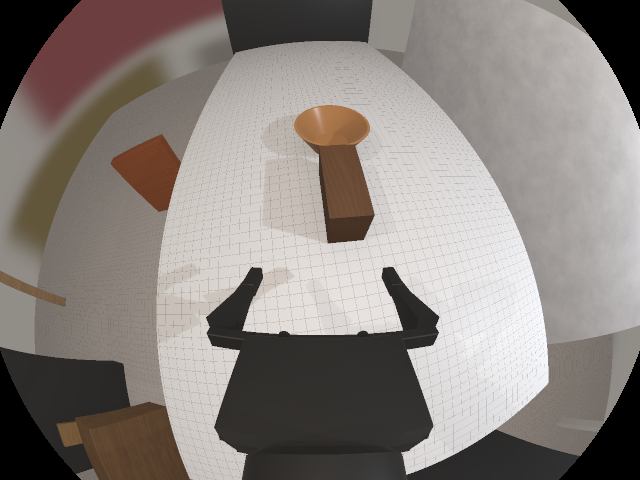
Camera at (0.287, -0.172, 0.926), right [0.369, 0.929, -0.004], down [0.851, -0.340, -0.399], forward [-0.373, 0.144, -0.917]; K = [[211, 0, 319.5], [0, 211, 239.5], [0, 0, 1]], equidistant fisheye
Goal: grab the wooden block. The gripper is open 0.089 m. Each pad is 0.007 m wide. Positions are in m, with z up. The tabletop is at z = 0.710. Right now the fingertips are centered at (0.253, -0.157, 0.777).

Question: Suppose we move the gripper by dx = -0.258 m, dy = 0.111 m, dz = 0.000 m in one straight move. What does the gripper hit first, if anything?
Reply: Nothing

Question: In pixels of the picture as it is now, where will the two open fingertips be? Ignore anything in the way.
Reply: (297, 88) and (355, 88)

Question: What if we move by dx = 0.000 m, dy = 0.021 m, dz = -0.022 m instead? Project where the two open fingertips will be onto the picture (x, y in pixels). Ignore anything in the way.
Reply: (292, 271) and (395, 270)

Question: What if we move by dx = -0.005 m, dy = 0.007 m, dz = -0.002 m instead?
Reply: (270, 264) and (386, 263)
